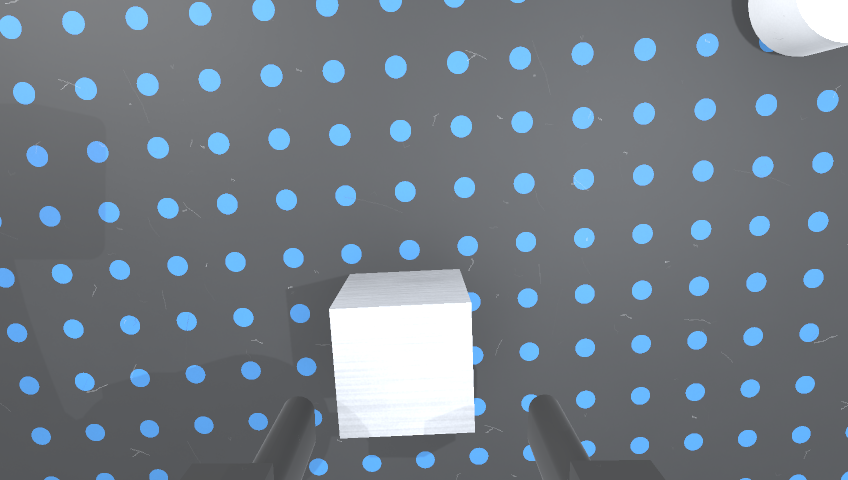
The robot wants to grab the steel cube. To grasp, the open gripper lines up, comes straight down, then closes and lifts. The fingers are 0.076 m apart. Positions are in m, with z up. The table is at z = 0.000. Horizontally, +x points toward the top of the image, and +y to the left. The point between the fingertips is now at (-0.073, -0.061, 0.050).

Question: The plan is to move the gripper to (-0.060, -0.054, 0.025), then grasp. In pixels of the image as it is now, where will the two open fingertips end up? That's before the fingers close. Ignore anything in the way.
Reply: (311, 359) and (498, 358)

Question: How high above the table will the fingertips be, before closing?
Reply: 0.025 m

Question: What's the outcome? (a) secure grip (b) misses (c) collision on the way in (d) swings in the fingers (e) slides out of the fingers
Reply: a
